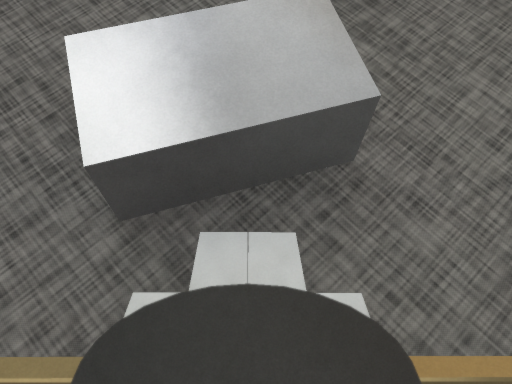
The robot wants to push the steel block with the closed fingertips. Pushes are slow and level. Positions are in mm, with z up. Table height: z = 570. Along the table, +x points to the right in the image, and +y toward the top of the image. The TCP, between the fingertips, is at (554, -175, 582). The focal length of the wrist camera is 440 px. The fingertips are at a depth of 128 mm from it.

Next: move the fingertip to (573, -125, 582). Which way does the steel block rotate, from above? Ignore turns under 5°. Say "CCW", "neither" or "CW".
CCW

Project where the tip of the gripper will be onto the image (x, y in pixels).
(303, 112)

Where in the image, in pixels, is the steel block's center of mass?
(221, 103)

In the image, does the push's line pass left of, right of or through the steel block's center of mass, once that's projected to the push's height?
Right of it

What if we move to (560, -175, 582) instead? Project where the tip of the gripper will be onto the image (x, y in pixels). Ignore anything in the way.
(266, 251)

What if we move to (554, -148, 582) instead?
(248, 170)

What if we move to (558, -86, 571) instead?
(257, 48)
